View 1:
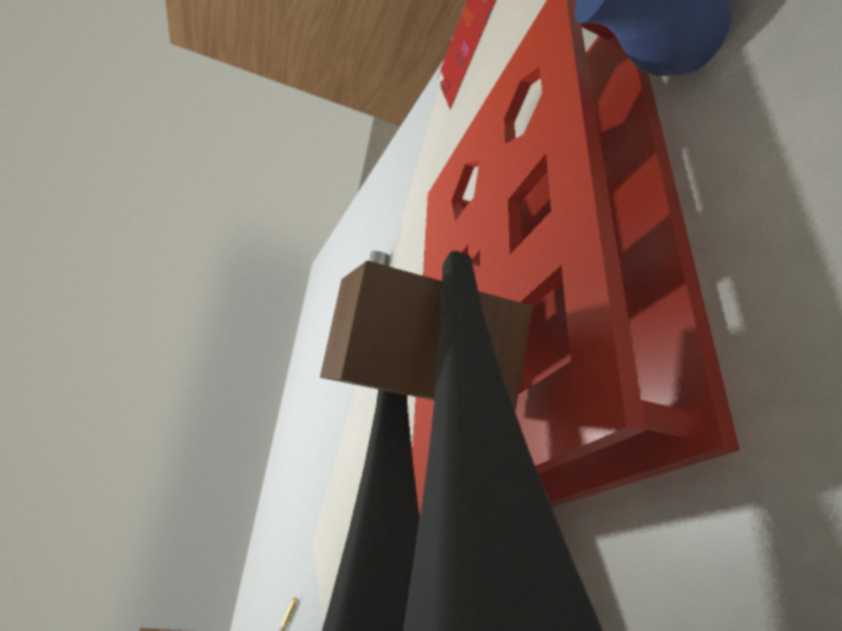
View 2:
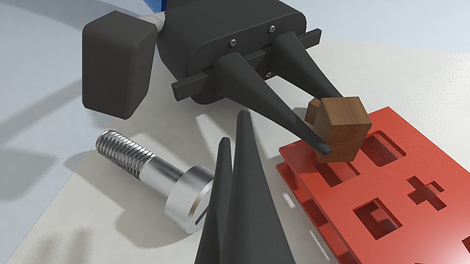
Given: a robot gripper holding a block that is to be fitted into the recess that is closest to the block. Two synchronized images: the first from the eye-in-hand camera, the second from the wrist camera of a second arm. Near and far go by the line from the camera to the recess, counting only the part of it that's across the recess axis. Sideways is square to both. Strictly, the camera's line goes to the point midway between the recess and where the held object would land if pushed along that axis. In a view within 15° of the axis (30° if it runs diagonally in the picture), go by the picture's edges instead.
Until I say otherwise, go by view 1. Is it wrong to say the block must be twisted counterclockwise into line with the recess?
No
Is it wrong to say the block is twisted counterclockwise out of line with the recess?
Yes
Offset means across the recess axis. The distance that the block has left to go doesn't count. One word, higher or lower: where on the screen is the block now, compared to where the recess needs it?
lower
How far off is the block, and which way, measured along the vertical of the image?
7.4 mm toward the bottom
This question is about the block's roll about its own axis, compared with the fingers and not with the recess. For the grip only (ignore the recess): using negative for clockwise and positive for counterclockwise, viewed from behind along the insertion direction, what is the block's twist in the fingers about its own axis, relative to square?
-30°
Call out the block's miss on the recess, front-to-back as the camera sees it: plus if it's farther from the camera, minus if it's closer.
-3.5 mm
